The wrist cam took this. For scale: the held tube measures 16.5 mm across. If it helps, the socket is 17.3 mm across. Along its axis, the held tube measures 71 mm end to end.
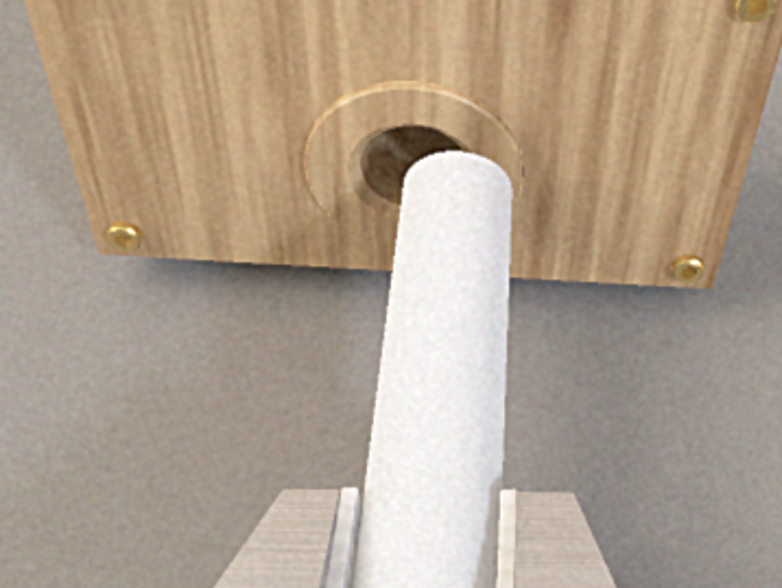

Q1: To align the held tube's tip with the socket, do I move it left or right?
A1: Left
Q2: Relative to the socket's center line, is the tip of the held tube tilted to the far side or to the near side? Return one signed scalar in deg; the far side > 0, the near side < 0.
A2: -6
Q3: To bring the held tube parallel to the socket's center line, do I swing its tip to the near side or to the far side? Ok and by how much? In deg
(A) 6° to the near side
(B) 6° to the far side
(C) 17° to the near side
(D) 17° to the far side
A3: B
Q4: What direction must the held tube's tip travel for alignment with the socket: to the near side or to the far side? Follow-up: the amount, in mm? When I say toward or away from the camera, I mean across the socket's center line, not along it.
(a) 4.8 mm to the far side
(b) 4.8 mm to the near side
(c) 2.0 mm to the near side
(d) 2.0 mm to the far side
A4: d
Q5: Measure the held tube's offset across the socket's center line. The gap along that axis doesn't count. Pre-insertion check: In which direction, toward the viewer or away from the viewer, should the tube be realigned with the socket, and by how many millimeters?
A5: Away from the viewer, 2.0 mm
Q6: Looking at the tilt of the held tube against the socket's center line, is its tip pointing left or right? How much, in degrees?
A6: 1° left
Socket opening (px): (414, 175)
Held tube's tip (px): (458, 189)
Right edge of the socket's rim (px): (468, 182)
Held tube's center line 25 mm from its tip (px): (447, 324)
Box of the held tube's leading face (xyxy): [404, 152, 511, 223]
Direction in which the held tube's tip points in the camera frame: [0.00, -0.74, 0.67]
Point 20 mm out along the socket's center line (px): (400, 268)
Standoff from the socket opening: 4.1 mm
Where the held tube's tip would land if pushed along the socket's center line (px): (459, 171)
